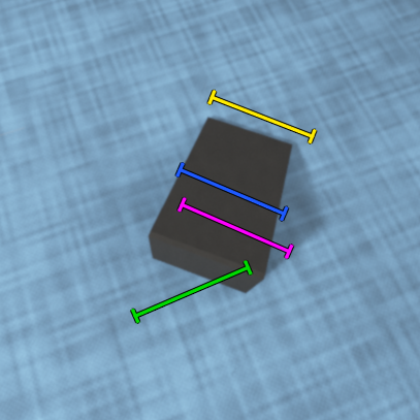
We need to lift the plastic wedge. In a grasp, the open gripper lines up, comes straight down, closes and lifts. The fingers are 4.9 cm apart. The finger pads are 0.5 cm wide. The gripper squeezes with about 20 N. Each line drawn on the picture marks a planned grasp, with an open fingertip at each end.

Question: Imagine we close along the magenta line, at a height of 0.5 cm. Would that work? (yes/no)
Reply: no
